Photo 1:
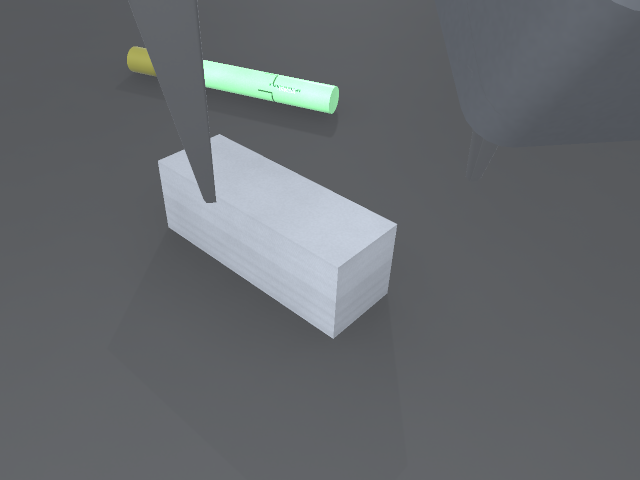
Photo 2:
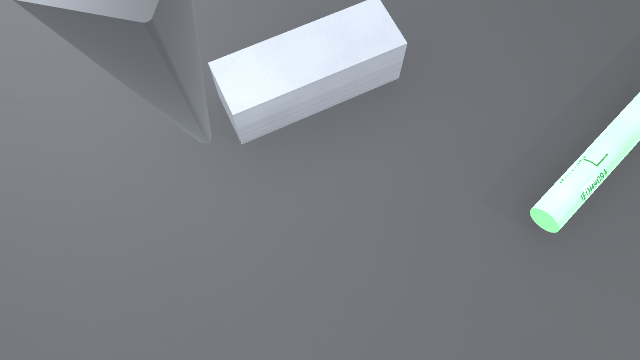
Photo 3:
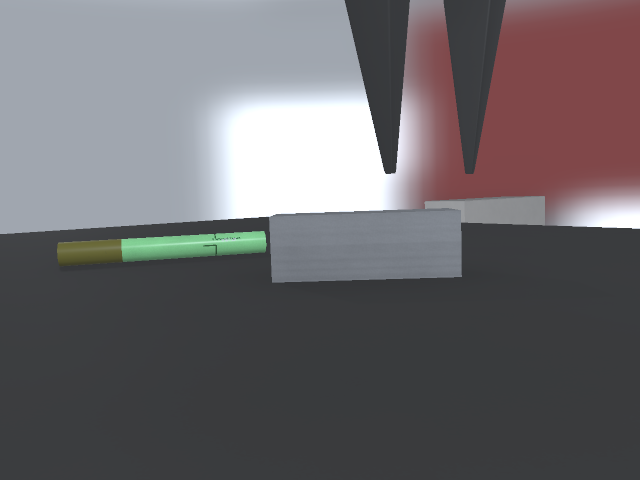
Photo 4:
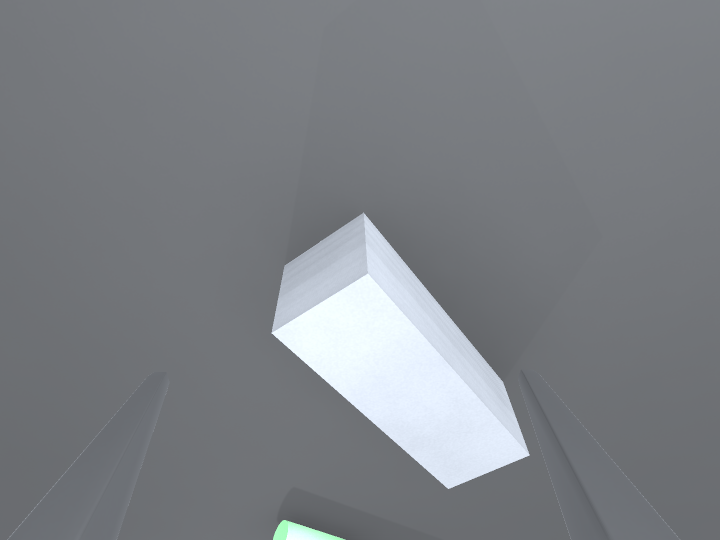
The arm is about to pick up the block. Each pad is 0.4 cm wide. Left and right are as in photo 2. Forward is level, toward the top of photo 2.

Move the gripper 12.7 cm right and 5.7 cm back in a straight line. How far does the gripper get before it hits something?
All the way
